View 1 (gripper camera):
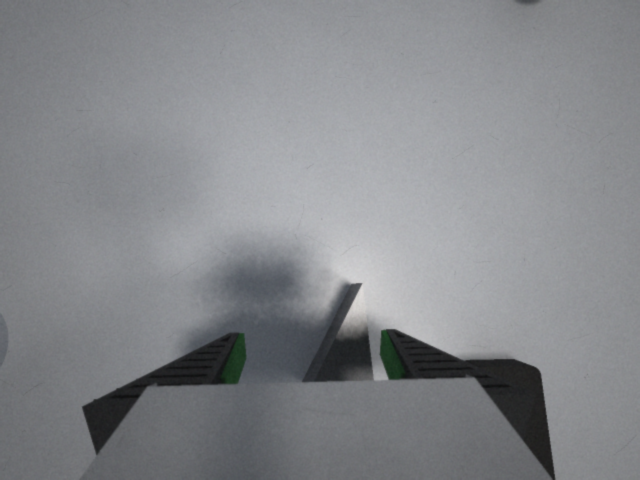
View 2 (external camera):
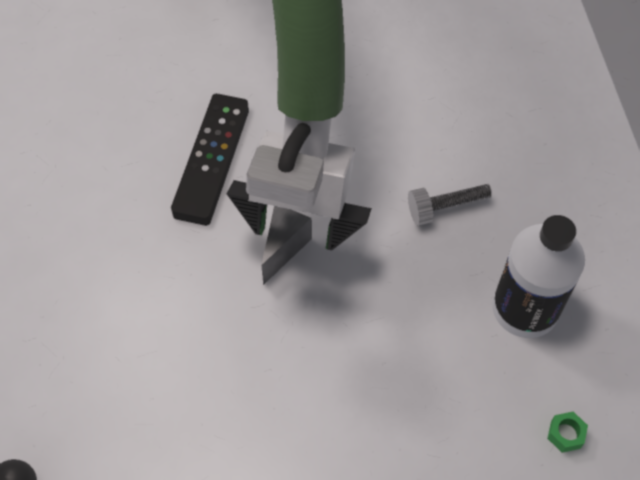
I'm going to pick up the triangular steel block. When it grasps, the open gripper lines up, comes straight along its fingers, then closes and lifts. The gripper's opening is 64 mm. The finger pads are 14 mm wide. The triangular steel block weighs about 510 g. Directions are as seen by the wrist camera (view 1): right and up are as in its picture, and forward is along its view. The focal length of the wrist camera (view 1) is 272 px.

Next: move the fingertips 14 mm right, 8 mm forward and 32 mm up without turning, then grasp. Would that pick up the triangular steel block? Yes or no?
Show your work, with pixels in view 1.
Open fingertips: (277, 274) and (403, 272)
Their height above the table: 58 mm
Way in: clear.
Between the pads: nothing. They close 26 mm to the side of it.
Answer: No
